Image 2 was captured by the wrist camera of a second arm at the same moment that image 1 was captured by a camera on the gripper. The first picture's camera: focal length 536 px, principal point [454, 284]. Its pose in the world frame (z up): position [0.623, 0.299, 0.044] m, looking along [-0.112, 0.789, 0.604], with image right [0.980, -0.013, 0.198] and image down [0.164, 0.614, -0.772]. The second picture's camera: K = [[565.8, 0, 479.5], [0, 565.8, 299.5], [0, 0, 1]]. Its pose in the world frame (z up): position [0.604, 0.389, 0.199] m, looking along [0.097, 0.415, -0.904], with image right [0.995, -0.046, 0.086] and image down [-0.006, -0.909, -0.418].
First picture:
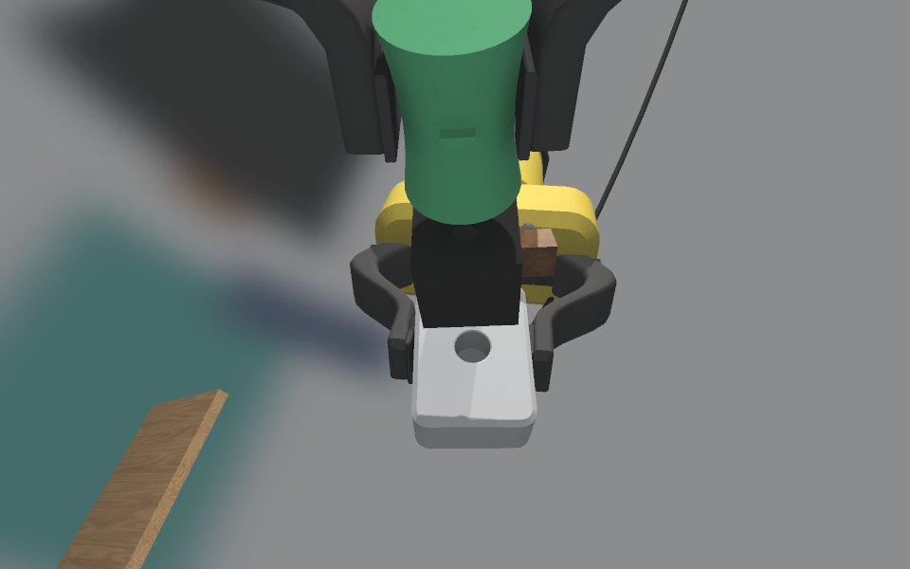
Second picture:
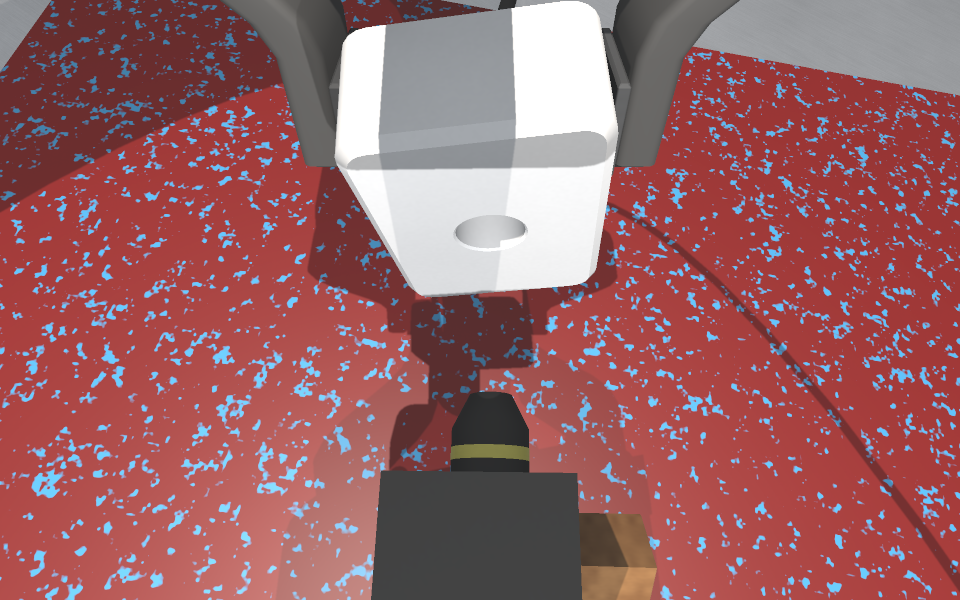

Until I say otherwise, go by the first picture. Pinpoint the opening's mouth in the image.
[472, 346]
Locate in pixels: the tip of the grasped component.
[470, 301]
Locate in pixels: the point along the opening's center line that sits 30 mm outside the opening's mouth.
[476, 286]
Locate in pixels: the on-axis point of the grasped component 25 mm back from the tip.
[466, 240]
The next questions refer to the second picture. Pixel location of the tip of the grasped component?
[490, 395]
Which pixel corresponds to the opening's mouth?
[490, 234]
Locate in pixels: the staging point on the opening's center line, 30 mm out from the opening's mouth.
[501, 436]
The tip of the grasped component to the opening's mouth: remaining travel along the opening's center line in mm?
24 mm
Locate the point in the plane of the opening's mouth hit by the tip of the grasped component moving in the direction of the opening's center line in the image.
[482, 237]
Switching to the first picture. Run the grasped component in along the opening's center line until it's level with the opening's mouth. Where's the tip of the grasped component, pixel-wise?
[468, 348]
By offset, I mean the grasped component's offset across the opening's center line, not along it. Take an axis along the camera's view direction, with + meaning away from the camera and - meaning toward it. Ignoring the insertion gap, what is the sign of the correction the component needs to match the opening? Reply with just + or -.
+
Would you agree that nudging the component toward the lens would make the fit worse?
Yes
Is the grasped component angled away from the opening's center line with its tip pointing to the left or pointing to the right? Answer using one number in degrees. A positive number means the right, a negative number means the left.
4
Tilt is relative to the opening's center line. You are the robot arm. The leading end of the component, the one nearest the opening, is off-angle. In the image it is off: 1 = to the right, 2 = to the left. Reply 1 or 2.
1
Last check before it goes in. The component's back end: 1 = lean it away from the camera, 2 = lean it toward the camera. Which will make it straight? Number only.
1
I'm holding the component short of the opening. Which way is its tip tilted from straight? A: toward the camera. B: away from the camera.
B
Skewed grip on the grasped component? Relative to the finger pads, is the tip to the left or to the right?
right
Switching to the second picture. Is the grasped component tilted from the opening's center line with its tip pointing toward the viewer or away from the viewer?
toward
